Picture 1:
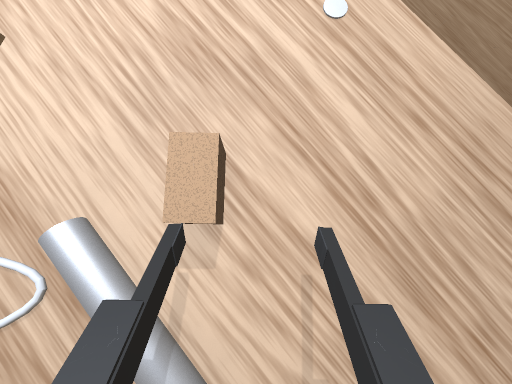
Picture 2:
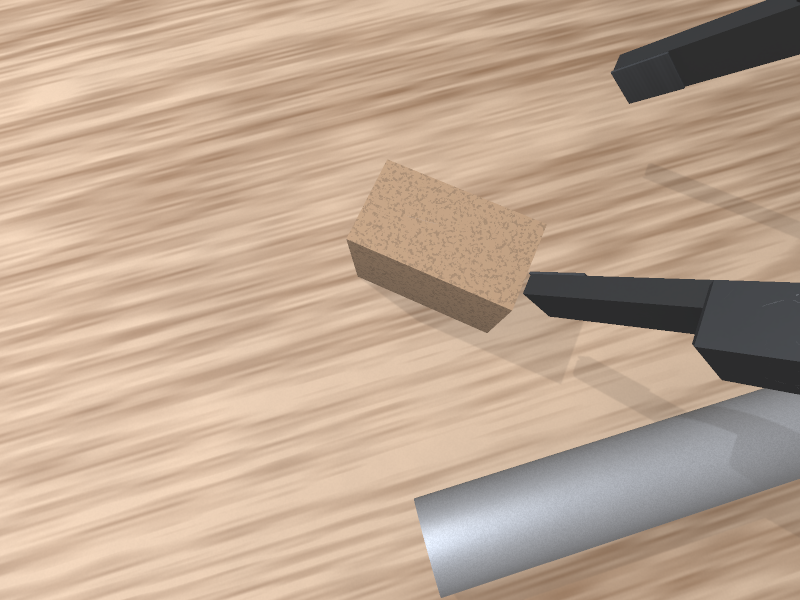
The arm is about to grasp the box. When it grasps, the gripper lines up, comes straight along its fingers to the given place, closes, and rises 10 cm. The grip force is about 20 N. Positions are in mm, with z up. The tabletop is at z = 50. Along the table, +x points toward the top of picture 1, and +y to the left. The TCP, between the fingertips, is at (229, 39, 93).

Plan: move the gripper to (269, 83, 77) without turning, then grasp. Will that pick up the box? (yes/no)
yes

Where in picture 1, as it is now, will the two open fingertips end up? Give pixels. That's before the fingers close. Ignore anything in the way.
(135, 179) and (251, 182)

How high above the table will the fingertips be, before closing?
27 mm

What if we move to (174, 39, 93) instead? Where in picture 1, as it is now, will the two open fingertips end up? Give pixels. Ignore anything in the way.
(180, 320) and (319, 322)

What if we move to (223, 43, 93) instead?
(178, 241) and (310, 244)

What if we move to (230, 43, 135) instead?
(154, 231) and (331, 235)
